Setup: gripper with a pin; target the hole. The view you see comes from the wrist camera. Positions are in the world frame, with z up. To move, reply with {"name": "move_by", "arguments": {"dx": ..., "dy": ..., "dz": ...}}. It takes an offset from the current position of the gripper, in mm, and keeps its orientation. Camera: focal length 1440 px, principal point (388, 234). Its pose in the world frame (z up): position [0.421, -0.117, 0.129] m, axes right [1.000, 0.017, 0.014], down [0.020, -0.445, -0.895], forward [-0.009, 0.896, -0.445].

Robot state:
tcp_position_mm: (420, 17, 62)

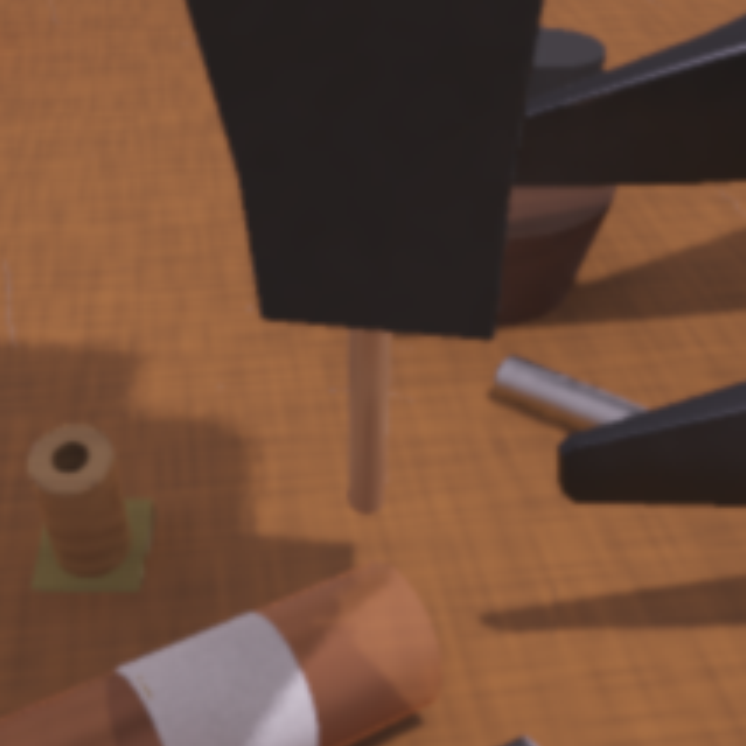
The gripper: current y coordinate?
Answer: 17
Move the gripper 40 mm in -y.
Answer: {"name": "move_by", "arguments": {"dx": 0, "dy": -40, "dz": 0}}
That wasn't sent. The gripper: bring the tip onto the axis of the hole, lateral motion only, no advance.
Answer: {"name": "move_by", "arguments": {"dx": -38, "dy": 6, "dz": 3}}
